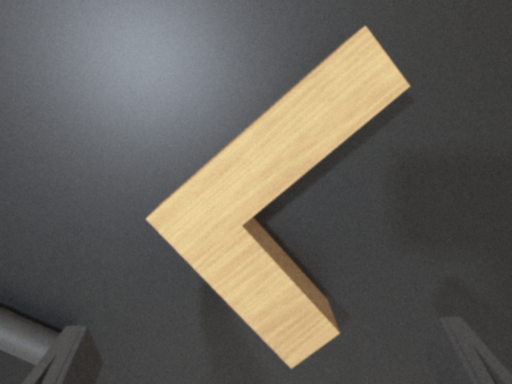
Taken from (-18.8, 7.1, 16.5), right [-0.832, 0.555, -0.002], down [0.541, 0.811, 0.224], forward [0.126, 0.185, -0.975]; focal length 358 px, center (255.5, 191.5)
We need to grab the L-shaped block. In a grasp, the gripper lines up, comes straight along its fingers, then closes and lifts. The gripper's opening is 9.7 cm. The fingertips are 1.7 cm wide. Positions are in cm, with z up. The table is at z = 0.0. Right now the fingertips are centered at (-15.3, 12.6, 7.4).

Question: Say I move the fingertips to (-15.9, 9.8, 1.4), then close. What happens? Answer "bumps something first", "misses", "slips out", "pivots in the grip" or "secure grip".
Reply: secure grip

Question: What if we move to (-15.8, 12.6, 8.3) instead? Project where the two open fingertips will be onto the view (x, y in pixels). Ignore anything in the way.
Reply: (95, 357) and (462, 348)
